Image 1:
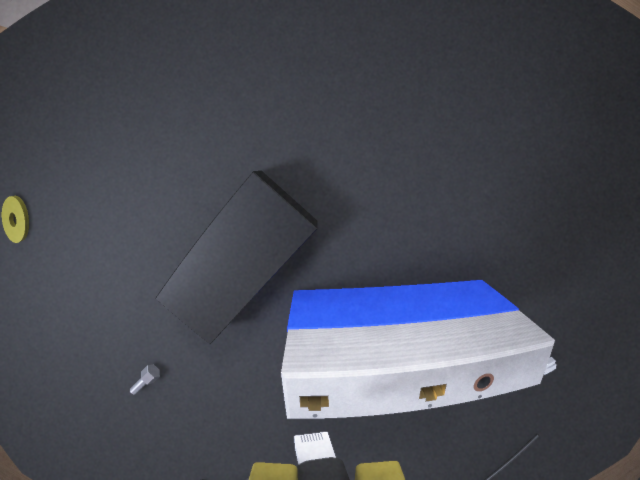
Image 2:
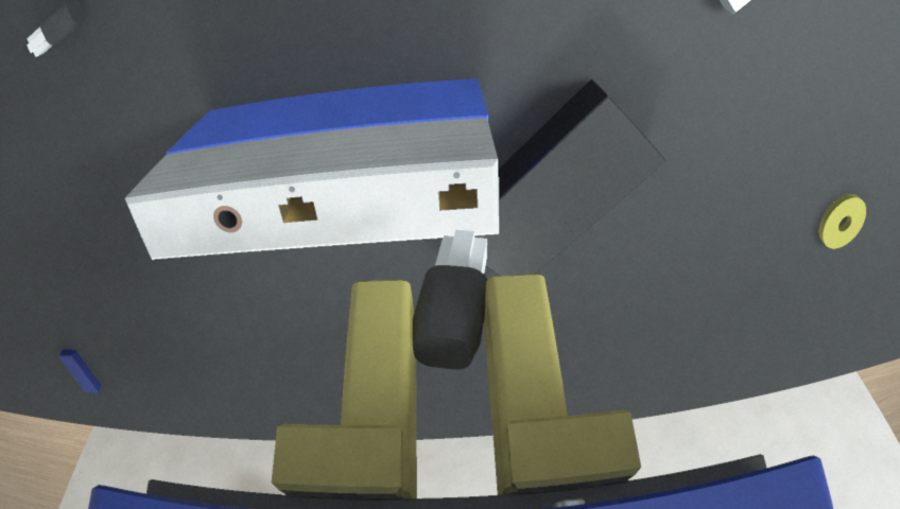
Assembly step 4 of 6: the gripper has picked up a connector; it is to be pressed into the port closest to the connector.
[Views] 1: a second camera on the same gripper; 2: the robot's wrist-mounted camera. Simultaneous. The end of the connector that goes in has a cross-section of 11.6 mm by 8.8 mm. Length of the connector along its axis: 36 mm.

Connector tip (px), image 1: (310, 439)
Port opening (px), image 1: (314, 401)
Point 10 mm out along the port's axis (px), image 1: (314, 418)
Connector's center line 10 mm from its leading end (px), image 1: (316, 459)
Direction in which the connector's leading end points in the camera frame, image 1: [-0.19, -0.17, 0.97]
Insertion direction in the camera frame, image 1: [0.00, -0.25, 0.97]
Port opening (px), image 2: (458, 199)
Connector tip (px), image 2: (465, 245)
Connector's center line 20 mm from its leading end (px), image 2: (453, 299)
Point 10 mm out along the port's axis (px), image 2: (459, 217)
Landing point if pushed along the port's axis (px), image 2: (461, 203)
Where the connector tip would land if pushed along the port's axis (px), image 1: (311, 399)

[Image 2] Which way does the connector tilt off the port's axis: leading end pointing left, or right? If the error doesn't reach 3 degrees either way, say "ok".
Right

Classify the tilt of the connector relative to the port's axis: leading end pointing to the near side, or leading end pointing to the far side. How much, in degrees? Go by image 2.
4 degrees to the near side

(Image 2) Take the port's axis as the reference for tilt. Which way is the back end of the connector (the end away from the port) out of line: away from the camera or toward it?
Away from the camera

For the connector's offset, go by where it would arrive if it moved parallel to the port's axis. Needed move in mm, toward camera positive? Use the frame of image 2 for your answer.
1 mm

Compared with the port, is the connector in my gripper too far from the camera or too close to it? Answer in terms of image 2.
It's too far from the camera.

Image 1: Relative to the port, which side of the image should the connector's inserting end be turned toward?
Right
